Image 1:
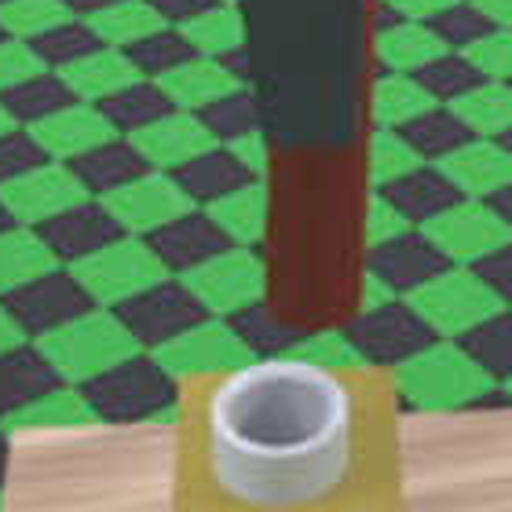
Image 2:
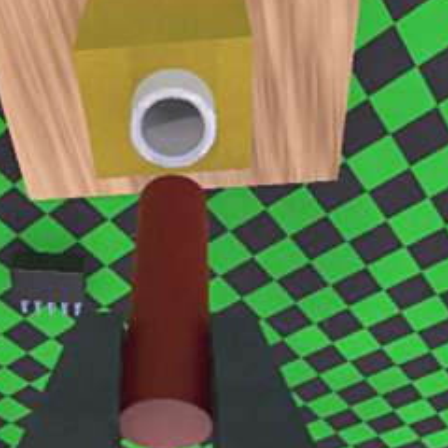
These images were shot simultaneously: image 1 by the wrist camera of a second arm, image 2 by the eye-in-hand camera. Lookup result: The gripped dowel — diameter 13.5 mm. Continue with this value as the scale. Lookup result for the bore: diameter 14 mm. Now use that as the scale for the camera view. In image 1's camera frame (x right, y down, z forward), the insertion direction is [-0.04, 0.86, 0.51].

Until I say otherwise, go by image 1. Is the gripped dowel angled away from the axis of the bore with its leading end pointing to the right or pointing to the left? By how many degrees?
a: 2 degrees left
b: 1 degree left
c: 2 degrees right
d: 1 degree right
a

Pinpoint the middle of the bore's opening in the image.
[279, 406]

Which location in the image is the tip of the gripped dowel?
[314, 297]

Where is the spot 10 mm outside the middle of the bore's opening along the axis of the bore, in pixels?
[277, 351]

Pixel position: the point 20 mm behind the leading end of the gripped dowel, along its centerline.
[317, 179]

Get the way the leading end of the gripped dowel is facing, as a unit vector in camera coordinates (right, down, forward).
[-0.08, 0.84, 0.53]

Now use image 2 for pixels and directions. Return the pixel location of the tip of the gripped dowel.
[173, 203]

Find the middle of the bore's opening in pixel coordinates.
[172, 130]

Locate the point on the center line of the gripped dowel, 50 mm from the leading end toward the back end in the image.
[165, 416]

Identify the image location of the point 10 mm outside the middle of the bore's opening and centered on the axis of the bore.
[172, 155]

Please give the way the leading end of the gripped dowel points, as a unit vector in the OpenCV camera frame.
[0.03, -0.74, 0.67]

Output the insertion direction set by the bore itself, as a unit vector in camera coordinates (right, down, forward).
[0.01, -0.71, 0.70]

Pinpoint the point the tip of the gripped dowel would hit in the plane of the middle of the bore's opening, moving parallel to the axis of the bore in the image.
[173, 151]

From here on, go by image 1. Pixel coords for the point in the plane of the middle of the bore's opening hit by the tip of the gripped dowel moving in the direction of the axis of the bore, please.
[315, 406]

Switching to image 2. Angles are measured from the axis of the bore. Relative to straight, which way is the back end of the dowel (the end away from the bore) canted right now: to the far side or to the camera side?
Far side

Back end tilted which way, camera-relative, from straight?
Away from the camera.

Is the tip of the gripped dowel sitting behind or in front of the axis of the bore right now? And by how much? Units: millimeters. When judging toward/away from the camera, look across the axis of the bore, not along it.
Behind, 5 mm

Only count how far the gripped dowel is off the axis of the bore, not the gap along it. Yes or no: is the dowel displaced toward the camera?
No
